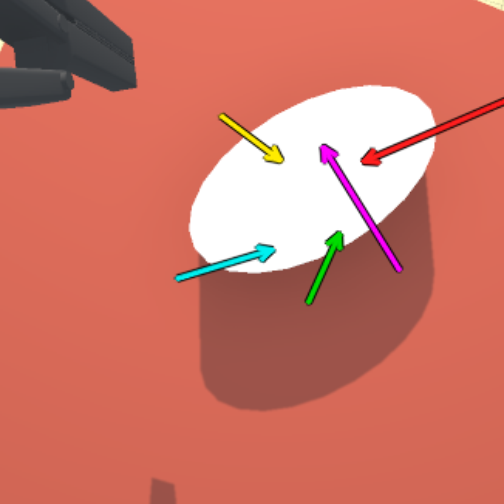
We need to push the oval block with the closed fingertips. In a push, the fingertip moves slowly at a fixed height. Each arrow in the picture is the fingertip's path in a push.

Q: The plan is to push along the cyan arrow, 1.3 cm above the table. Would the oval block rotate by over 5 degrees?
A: Yes
